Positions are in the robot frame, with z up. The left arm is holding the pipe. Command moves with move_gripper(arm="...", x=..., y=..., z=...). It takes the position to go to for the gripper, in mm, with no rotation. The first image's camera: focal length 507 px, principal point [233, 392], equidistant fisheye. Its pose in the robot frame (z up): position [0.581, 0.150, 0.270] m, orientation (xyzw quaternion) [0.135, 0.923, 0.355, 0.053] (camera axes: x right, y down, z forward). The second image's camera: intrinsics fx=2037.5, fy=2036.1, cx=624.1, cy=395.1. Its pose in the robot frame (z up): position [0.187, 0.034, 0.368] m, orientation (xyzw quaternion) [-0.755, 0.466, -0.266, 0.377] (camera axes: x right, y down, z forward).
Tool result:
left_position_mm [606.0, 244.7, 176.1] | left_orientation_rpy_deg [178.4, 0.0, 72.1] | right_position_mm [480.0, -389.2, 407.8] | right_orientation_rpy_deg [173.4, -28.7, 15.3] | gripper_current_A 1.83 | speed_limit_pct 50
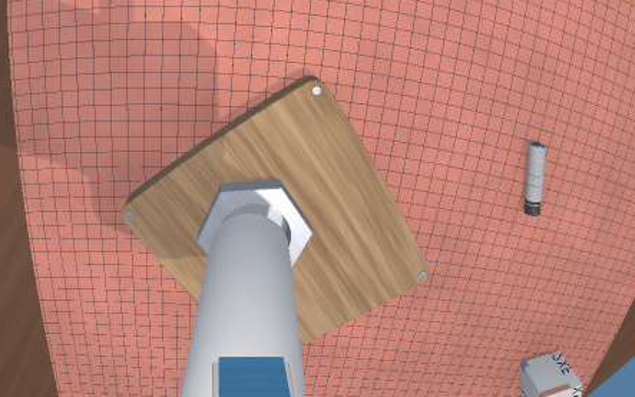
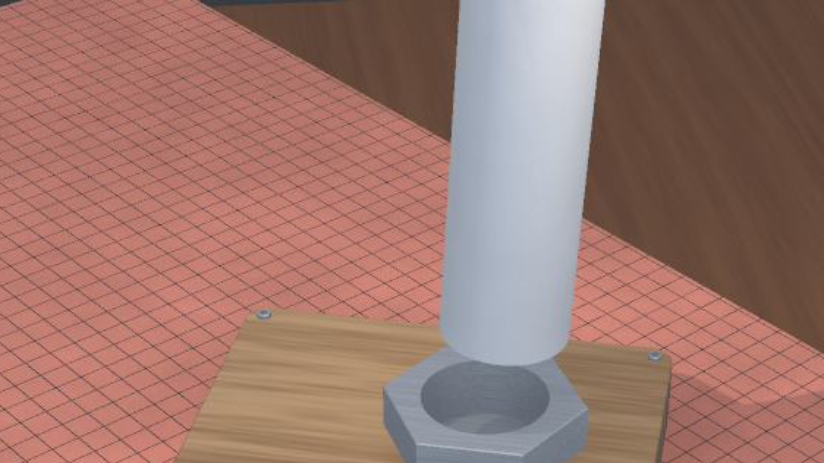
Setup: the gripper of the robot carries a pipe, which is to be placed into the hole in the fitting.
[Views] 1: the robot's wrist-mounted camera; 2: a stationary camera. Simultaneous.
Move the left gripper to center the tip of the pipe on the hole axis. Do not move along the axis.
move_gripper(arm="left", x=604.1, y=249.4, z=176.1)

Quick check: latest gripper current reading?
1.83 A

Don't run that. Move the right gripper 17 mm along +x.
move_gripper(arm="right", x=497.0, y=-389.2, z=407.8)
